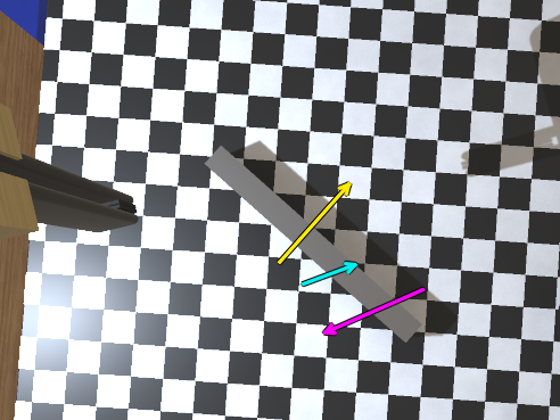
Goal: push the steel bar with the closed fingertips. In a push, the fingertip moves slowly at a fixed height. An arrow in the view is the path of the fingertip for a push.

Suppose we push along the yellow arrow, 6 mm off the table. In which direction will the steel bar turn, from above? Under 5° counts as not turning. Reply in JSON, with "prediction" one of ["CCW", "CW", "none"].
{"prediction": "CW"}
